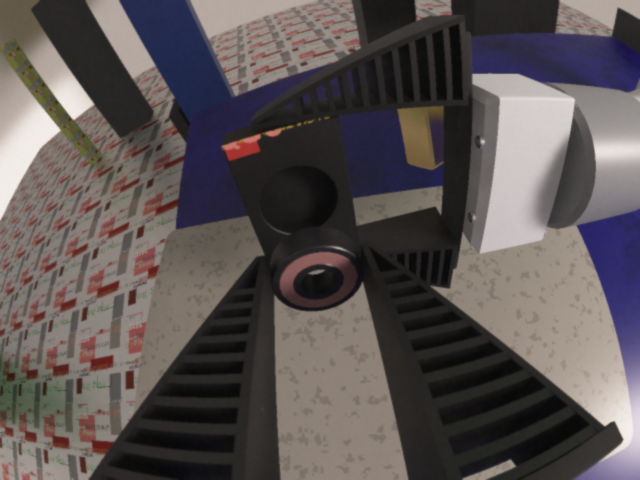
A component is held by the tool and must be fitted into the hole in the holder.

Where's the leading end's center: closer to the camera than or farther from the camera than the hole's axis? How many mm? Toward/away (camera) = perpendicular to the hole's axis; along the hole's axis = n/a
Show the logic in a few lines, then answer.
Leading end at [314, 262], hole at [299, 202]
Gap along the axis ≈ 23.6 mm
Pushed straight in, it lands at [303, 222]
Its miss has a component of 20.3 px farther from the camera
Scale that way ≈ 2.18 px/mm
Offset = 20.3 / 2.18 = 9.3 mm
So: farther, 9.3 mm
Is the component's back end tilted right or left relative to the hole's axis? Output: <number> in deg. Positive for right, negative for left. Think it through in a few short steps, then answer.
Leading end at [314, 262]
10 mm back along its center line: [319, 284]
If it were straight, that would be at [320, 283]
The difference has a component of 1.5 px left
At about 3.26 px/mm, that's 1.5 / 3.26 = 0.5 mm
Its back end leans asin(0.5 / 10) = 3° that way, so its leading end points right
So: -3
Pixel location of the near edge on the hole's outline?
[290, 167]
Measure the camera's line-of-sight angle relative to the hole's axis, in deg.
32°
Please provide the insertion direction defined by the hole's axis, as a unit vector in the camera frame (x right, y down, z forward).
[-0.19, -0.61, 0.77]
